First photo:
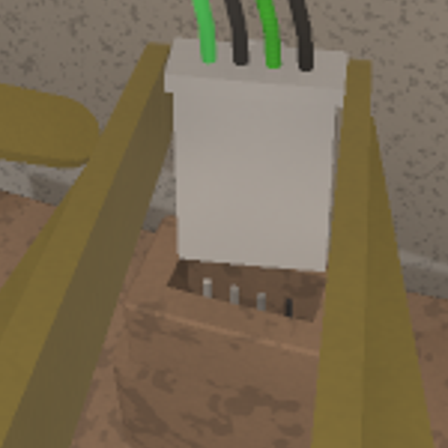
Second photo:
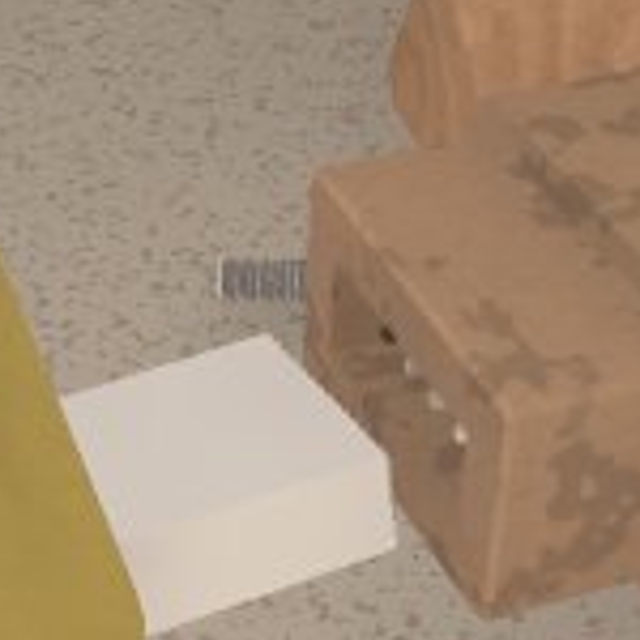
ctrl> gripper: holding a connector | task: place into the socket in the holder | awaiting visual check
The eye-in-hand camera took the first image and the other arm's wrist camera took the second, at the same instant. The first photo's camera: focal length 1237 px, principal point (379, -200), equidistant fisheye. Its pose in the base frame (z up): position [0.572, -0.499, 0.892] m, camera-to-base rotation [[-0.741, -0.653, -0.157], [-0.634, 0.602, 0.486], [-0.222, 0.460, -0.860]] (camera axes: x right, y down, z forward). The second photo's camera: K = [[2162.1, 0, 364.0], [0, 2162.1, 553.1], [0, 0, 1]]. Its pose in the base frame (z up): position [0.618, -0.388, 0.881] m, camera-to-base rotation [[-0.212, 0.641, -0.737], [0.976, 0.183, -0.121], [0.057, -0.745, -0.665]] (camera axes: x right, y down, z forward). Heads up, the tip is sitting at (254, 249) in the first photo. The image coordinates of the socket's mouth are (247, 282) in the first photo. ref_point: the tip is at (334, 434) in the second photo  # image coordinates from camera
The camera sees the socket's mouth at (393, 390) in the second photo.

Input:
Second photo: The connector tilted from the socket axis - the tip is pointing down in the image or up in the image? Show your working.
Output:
Tip at (334, 434)
10 mm back along its center line: (155, 494)
If it were straight, that would be at (153, 478)
The difference has a component of 16.4 px down in the image
At about 19.87 px/mm, that's 16.4 / 19.87 = 0.8 mm
Its rear end leans asin(0.8 / 10) = 5° that way, so its tip points up in the image
So: Up
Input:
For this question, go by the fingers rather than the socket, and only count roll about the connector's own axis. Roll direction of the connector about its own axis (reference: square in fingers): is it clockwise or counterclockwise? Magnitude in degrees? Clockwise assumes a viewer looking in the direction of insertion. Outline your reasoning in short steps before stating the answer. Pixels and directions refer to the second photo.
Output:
Across its tip, its midline runs from (328, 388) to (341, 479)
Square in the fingers, that would run from (328, 388) to (340, 479)
So it's rolled about 0°
So: 0 deg
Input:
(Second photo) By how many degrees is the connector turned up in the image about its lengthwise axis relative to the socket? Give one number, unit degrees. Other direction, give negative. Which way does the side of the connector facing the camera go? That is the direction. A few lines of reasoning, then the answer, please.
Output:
Across its tip, its midline runs from (328, 388) to (341, 479)
Matched to the socket, that would run from (332, 393) to (336, 473)
So it's rolled about 11° up in the image
So: 11
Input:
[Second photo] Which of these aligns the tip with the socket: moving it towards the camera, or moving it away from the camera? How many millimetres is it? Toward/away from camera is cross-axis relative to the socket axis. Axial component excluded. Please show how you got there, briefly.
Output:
The second photo: tip at (334, 434), socket at (393, 390)
The first photo: tip at (254, 249), socket at (247, 282)
Let g be the gap along the axis, d the offset away from the second photo's camera, and s the offset downward in the second photo
s ≈ 1.5 mm
In the second photo it looks 3.5 mm out along the axis: 0.93 g + 0.37 d = 3.5
In the first photo it looks 0.8 mm across the axis (right is positive): 0.92 d - 0.39 s = 0.8
Solving: g = 3.2 mm, d = 1.5 mm
So: Towards, 1.5 mm
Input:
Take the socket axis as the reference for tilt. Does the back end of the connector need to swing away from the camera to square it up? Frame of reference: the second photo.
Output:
No
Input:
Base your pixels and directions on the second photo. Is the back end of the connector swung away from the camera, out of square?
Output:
Yes
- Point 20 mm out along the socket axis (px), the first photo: (245, 150)
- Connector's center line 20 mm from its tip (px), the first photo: (256, 98)
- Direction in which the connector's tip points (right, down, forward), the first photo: [-0.07, 0.92, 0.40]
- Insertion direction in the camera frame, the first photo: [-0.06, 0.87, 0.48]
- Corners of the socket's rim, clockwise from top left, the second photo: (334, 258), (467, 432), (456, 529), (329, 353)
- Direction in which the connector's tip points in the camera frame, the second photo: [0.90, -0.32, 0.29]
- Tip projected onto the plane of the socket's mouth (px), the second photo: (389, 421)
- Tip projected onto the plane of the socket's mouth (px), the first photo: (254, 268)
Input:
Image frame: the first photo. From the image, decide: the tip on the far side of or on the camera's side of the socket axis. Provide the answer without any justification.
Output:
Far side
